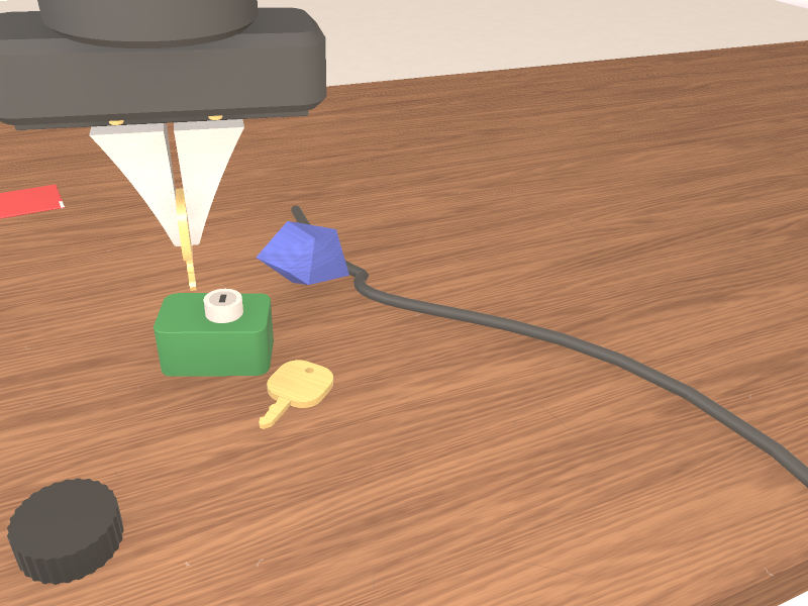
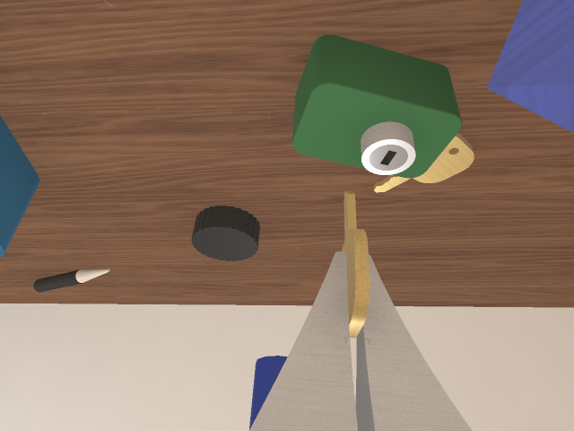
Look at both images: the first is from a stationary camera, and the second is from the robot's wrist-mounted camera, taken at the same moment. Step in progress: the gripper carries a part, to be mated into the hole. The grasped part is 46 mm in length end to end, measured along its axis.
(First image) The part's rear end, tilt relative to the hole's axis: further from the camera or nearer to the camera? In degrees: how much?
0°
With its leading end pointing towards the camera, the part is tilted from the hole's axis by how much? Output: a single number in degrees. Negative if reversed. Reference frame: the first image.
0
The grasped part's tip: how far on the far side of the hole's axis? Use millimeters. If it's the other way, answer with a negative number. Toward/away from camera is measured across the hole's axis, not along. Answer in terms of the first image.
-6.2
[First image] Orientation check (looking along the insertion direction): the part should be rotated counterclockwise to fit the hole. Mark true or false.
False
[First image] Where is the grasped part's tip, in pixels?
x=193, y=289
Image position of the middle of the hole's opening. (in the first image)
x=222, y=298
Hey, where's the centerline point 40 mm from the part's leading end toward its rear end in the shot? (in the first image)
x=182, y=207
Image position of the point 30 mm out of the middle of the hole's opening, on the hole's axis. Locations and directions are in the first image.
x=216, y=241
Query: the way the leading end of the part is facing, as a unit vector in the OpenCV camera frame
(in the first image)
[-0.04, 0.83, 0.55]
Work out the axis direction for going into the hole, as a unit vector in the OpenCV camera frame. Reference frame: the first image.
[-0.04, 0.83, 0.55]
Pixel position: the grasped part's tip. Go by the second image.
x=348, y=192
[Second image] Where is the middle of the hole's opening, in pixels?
x=388, y=158
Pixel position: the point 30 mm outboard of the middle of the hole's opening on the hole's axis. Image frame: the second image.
x=396, y=236
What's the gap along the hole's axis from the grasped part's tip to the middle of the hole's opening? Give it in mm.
10.6 mm
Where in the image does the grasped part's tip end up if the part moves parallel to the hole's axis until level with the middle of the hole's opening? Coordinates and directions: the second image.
x=348, y=168
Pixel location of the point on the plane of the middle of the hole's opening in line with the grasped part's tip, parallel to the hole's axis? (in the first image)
x=196, y=309
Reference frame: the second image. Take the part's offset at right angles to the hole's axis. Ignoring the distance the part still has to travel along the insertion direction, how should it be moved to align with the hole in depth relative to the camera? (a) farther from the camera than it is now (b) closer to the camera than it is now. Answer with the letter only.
b
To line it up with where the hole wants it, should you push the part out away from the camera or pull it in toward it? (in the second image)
Pull in
